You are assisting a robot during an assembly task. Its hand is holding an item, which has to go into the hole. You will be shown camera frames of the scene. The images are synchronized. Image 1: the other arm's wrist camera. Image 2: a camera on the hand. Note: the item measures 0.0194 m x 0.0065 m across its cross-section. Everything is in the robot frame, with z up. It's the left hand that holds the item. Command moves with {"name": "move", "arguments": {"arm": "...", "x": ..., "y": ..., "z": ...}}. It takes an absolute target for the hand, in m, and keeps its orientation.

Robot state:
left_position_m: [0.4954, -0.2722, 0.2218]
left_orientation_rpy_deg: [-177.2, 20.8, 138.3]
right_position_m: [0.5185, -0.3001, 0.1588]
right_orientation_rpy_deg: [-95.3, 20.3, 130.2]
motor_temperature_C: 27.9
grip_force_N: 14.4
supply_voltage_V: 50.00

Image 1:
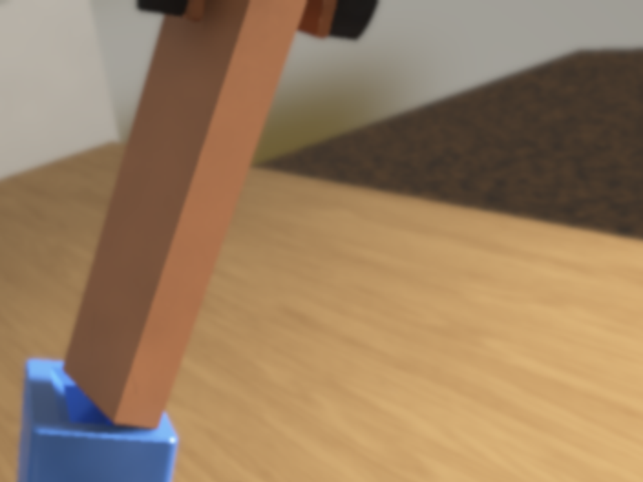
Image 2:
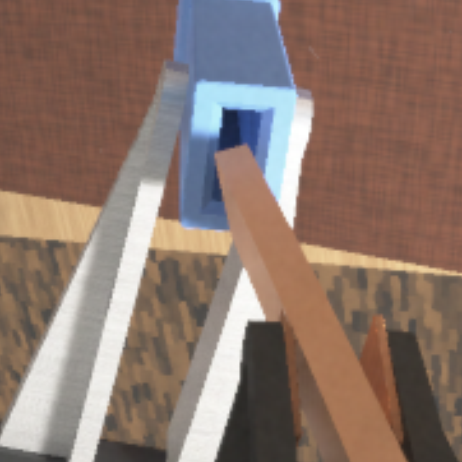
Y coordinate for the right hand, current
-0.3001 m
